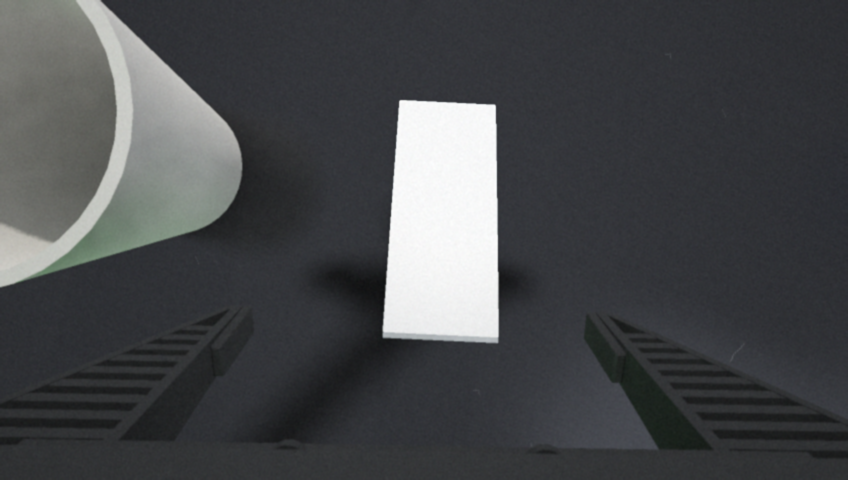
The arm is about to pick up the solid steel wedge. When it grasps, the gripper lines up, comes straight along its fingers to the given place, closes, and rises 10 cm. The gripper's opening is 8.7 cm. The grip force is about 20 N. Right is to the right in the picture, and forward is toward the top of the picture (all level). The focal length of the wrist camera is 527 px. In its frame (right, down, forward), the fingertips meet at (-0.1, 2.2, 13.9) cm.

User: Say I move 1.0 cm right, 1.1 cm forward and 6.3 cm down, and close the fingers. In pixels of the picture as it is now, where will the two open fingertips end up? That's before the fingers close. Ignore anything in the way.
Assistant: (332, 260) and (560, 264)

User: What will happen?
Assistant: It's held firmly, and lifts cleanly.
